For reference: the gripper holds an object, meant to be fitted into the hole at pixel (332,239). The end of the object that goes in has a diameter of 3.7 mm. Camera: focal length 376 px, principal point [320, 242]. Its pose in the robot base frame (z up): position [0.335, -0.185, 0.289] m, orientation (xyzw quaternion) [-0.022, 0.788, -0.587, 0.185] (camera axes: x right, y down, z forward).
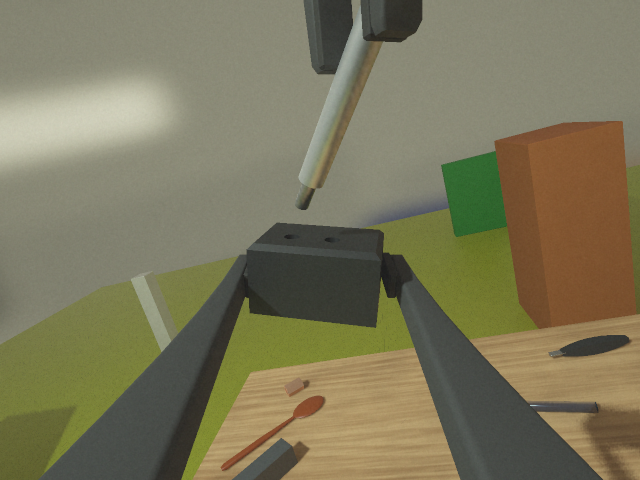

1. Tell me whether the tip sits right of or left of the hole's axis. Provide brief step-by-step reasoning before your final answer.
Tip at [301, 205], hole at [332, 239]
Gap along the axis ≈ 9.0 mm
Pushed straight in, it lands at [301, 239]
Its miss has a component of 30.9 px left
Scale that way ≈ 3.82 px/mm
Offset = 30.9 / 3.82 = 8.1 mm
So: Left
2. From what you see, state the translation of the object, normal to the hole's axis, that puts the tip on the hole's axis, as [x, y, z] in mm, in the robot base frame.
[-7.5, -2.1, -2.3]
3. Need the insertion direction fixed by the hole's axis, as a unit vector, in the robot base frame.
[0.29, 0.00, -0.96]
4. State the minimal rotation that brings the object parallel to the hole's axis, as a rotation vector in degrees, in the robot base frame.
[15, 24, 5]
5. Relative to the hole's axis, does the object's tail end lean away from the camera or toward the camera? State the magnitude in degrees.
Toward, 22 deg
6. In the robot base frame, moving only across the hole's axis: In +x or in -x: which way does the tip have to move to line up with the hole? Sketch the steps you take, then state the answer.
Move right ≈ 8.1 mm, along [-0.92, -0.26, -0.28]
Move away from the camera ≈ 0.0 mm, along [0.25, -0.97, 0.07]
x: 8.1 × -0.92 + 0.0 × 0.25 = -7.5 mm
So: -x
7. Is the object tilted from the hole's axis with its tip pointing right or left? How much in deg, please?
Left, 18 deg
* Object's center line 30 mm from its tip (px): [345, 92]
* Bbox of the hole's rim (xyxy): [324, 237, 340, 242]
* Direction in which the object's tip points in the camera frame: [-0.33, 0.71, 0.62]
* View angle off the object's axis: 56 deg
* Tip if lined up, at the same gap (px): [333, 206]
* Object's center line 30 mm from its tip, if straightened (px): [301, 77]
